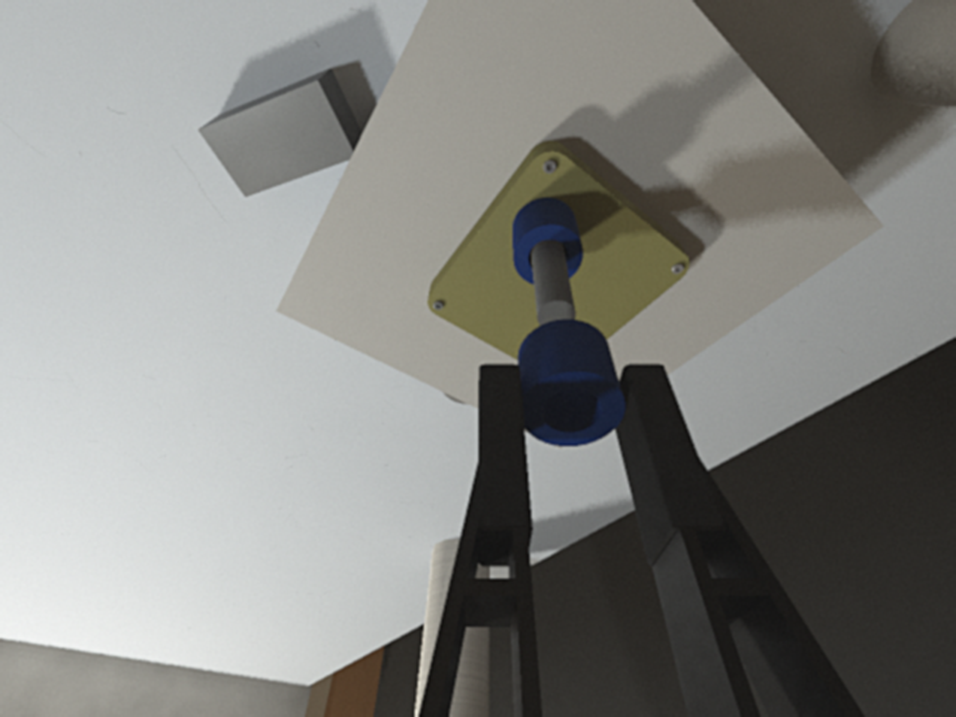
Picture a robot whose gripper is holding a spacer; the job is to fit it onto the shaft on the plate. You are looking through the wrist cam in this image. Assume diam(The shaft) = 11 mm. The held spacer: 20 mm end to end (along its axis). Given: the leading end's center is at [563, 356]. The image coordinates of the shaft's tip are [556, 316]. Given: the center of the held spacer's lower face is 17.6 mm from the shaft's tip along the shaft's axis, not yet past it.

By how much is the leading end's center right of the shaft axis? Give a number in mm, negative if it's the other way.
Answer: 0.2
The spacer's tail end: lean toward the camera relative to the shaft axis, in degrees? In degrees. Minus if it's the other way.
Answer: 5.5
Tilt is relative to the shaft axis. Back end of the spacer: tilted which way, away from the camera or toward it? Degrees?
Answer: Toward the camera, 5.5°
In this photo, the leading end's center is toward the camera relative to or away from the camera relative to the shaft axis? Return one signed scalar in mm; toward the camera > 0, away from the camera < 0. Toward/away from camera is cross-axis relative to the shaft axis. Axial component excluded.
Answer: 0.7
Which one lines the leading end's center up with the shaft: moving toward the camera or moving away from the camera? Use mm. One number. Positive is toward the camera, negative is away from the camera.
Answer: -0.7
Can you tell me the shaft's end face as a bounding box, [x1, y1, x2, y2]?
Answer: [537, 300, 575, 331]
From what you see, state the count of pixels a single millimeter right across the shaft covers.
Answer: 3.6
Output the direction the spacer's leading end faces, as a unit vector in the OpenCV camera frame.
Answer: [0.05, -0.64, 0.77]
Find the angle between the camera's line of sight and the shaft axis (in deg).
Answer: 38.5 degrees
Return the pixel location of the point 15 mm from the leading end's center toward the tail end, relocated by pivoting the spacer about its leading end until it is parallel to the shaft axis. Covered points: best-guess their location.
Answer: [569, 400]
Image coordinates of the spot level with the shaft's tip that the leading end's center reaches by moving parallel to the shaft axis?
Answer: [557, 314]
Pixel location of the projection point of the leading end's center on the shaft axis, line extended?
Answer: [562, 358]
